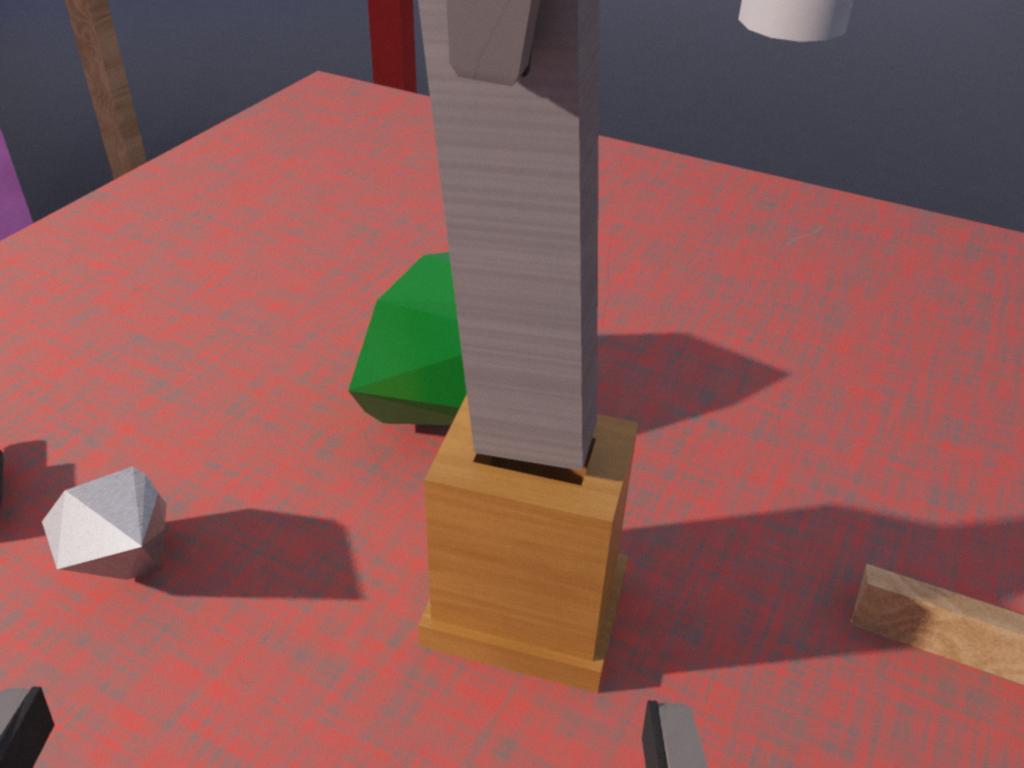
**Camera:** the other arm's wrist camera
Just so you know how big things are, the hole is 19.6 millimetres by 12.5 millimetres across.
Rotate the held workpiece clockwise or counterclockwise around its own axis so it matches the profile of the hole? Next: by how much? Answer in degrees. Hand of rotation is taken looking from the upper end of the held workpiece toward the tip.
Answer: 0°
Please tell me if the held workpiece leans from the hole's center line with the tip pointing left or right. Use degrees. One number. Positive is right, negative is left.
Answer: 5
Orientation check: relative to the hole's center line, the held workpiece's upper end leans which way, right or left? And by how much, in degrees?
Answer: left, 5°
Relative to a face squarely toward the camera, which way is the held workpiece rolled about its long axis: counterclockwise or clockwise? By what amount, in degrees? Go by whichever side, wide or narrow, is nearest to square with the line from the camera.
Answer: clockwise, 17°
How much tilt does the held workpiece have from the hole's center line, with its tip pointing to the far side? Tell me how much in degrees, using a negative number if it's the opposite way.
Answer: 3
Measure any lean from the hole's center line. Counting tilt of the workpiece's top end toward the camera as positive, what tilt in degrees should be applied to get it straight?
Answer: -3°
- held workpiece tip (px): (536, 436)
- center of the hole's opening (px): (535, 450)
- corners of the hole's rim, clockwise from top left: (492, 417), (596, 438), (581, 485), (472, 462)
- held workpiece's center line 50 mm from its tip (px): (521, 186)
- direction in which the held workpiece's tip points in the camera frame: [0.07, 0.74, 0.67]
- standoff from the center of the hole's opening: 3 mm
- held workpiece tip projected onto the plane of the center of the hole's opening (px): (535, 450)
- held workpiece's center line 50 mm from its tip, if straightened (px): (551, 177)
